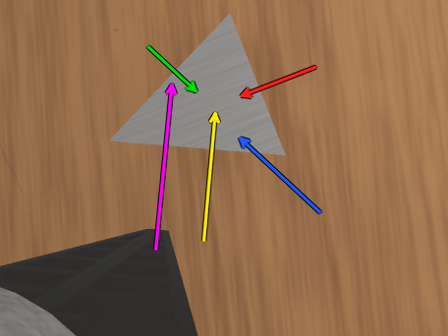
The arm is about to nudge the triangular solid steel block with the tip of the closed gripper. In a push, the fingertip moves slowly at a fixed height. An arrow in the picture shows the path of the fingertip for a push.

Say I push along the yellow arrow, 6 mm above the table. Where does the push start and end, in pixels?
From [203, 240] to [215, 113]

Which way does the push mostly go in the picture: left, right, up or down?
up

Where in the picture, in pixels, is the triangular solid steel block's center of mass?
[213, 105]

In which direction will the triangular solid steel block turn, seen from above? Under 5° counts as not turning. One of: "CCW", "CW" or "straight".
straight
